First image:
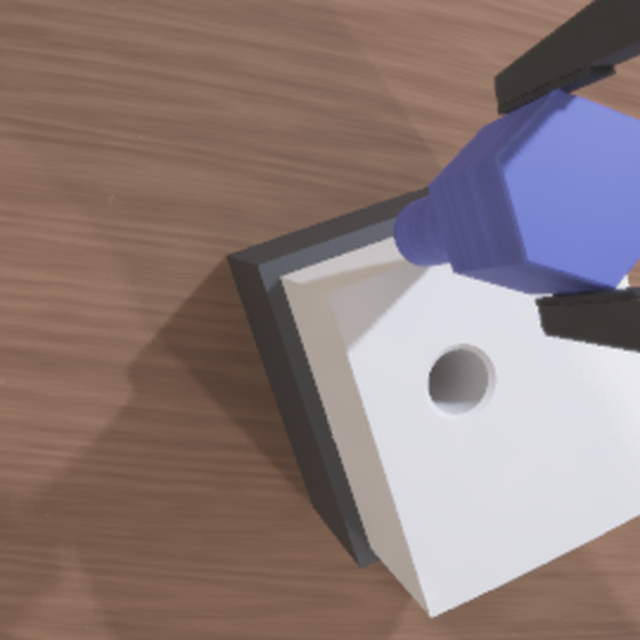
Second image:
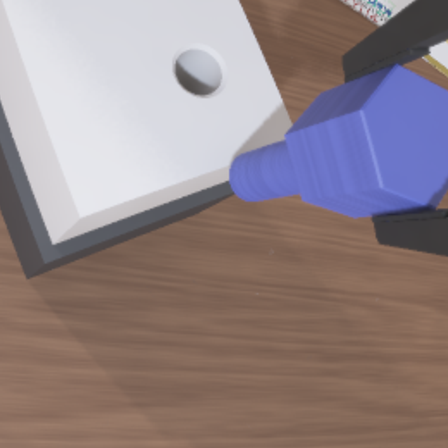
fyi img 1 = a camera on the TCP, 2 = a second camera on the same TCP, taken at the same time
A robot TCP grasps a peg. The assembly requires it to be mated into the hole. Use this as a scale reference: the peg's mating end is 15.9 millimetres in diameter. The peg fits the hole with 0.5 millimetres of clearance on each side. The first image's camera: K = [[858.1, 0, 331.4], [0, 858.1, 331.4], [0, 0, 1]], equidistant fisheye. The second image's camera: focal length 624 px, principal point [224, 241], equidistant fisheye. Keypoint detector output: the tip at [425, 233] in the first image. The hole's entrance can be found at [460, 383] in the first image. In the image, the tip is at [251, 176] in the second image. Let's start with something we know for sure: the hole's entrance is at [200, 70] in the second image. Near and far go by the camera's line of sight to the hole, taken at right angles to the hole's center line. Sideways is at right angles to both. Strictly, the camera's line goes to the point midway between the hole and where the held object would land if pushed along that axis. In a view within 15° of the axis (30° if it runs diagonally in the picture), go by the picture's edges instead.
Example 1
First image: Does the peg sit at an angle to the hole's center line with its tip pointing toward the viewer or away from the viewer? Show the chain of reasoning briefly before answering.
Tip at [425, 233]
50 mm back along its center line: [519, 207]
If it were straight, that would be at [527, 241]
The difference has a component of 15.4 px toward the viewer
At about 4.89 px/mm, that's 15.4 / 4.89 = 3.1 mm
Its rear end leans asin(3.1 / 50) = 4° that way, so its tip points away from the viewer
Answer: away
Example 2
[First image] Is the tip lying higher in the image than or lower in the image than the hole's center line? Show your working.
Tip at [425, 233], hole at [460, 383]
Gap along the axis ≈ 4.5 mm
Pushed straight in, it lands at [418, 233]
Its miss has a component of 133.0 px toward the top of the picture
Scale that way ≈ 4.09 px/mm
Offset = 133.0 / 4.09 = 32.5 mm
Answer: higher
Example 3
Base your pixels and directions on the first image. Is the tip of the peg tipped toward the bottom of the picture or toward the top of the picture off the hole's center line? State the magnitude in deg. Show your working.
Tip at [425, 233]
50 mm back along its center line: [519, 207]
If it were straight, that would be at [527, 241]
The difference has a component of 30.0 px toward the top of the picture
At about 5.46 px/mm, that's 30.0 / 5.46 = 5.5 mm
Its rear end leans asin(5.5 / 50) = 6° that way, so its tip points toward the bottom of the picture
Answer: down, 6°
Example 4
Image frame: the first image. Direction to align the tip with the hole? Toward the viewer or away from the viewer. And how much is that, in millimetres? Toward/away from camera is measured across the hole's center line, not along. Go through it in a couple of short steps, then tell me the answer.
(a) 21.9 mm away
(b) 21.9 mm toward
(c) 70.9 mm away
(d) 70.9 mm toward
The first image: tip at [425, 233], hole at [460, 383]
The second image: tip at [251, 176], hole at [200, 70]
Let g be the gap along the axis, d the offset away from the first image's camera, and s the offset downward in the first image
s ≈ -32.5 mm
In the first image it looks -22.1 mm out along the axis: 0.45 g + 0.88 d + 0.15 s = -22.1
In the second image it looks -13.0 mm out along the axis: 0.55 g - 0.39 d + 0.74 s = -13.0
Solving: g = 4.6 mm, d = -21.9 mm
Answer: a
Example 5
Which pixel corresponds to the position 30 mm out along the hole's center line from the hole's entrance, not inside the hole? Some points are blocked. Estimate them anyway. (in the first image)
[516, 408]
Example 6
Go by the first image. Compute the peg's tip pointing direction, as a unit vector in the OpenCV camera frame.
[-0.24, -0.01, 0.97]
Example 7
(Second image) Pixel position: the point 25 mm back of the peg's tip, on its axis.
[294, 166]
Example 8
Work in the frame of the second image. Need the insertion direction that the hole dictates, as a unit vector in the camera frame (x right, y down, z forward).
[-0.41, 0.15, 0.90]
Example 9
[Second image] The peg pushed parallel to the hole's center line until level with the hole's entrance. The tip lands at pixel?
[245, 180]
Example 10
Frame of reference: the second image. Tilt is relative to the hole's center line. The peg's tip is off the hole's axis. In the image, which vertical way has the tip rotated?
Up
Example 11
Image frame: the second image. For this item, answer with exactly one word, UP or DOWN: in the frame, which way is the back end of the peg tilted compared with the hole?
DOWN
